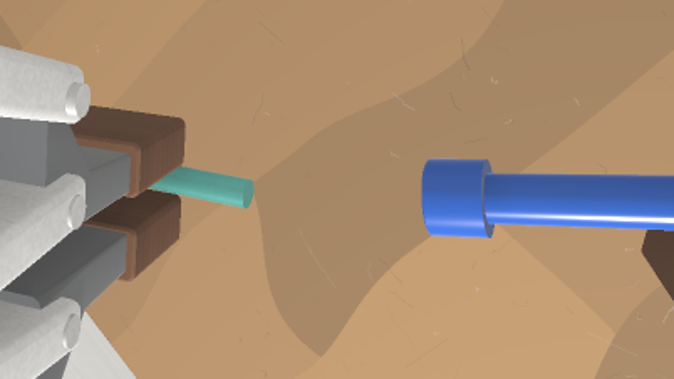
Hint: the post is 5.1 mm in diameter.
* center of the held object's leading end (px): (429, 196)
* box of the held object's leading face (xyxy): [420, 158, 438, 235]
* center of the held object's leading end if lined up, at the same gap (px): (417, 227)
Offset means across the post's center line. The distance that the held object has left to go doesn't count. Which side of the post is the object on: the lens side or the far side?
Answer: the far side
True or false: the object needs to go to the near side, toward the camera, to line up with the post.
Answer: True
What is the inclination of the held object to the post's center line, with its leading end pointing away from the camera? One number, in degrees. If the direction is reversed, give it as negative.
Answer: 3
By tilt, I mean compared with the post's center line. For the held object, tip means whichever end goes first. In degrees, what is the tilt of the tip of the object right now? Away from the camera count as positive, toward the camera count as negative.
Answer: +3°
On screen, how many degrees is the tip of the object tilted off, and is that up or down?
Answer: 9°, down
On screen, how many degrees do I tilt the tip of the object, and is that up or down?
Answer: 9°, up
